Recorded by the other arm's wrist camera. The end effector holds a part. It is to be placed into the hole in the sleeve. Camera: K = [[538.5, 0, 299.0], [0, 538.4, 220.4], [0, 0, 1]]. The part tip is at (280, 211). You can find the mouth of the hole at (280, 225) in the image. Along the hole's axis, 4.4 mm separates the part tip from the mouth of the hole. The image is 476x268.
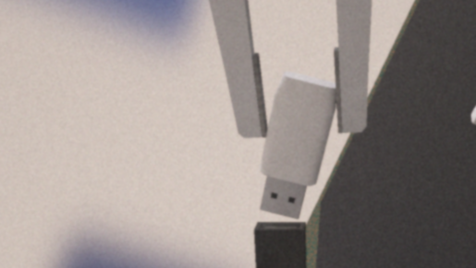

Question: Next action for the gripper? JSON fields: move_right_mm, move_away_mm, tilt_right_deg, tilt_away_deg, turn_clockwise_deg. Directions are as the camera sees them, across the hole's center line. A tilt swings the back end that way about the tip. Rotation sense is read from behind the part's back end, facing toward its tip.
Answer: {"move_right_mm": -0.1, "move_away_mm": 0.0, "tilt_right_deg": -13, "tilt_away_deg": 8, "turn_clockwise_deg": -1}

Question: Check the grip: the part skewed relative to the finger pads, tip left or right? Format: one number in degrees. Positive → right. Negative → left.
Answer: -17

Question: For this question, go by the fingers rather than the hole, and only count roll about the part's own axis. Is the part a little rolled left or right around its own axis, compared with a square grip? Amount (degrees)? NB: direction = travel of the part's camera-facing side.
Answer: left, 1°

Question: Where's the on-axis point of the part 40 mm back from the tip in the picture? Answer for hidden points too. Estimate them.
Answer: (310, 80)

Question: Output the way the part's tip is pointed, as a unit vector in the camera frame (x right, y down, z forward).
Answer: [-0.22, 0.88, 0.43]

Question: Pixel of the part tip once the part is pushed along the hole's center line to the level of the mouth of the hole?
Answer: (280, 225)

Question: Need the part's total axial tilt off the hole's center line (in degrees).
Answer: 16°
